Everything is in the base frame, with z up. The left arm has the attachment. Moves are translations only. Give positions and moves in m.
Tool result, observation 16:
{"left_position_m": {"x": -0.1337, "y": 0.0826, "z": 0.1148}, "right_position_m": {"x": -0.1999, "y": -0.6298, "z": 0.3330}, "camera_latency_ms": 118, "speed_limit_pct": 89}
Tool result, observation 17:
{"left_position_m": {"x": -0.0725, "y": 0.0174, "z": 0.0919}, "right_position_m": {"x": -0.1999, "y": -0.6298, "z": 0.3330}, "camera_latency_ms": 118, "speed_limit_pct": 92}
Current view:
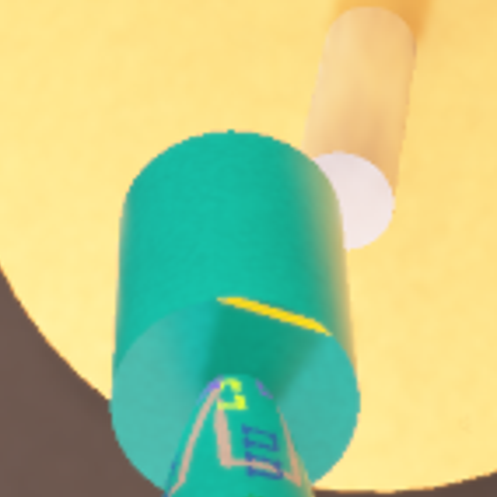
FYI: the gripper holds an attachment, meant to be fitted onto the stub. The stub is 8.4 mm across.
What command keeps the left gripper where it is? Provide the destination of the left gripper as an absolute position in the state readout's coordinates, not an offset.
{"x": -0.0725, "y": 0.0174, "z": 0.0919}
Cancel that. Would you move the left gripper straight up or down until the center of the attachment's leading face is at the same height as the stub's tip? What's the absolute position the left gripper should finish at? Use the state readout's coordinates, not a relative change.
{"x": -0.0725, "y": 0.0174, "z": 0.0814}
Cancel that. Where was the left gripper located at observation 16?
{"x": -0.1337, "y": 0.0826, "z": 0.1148}
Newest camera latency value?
118 ms
